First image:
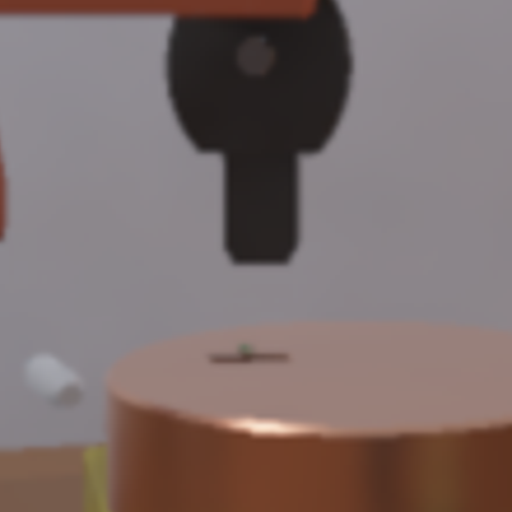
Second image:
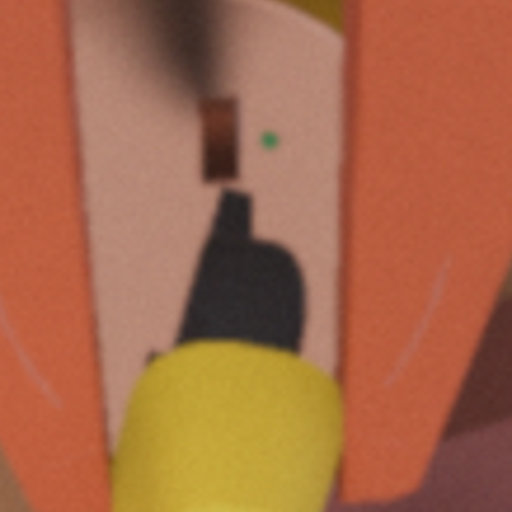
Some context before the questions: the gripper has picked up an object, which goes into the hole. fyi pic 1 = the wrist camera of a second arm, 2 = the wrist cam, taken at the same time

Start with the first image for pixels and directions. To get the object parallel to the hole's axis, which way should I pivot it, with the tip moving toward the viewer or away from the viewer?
toward
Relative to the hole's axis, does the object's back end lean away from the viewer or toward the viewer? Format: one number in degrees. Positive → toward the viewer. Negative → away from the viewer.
+4
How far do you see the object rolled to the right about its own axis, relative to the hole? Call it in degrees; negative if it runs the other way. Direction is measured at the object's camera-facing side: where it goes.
-15
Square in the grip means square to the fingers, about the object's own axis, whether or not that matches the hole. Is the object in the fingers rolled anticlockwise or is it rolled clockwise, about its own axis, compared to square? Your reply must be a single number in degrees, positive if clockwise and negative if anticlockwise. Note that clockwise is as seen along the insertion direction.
+15
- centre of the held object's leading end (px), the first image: (261, 263)
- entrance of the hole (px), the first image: (251, 358)
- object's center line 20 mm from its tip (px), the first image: (260, 104)
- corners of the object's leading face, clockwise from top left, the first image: (235, 261), (290, 262), (288, 266), (233, 265)
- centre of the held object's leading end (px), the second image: (225, 217)
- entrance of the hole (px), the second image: (220, 141)
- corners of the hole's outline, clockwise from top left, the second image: (200, 100), (239, 98), (240, 181), (203, 183)
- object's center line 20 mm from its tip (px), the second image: (225, 341)
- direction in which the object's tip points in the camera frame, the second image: [-0.05, -0.67, 0.74]
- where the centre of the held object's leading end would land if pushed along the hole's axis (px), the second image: (218, 152)
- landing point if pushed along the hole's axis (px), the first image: (261, 358)
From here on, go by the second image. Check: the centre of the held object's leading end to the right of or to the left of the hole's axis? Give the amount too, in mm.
left, 0.4 mm
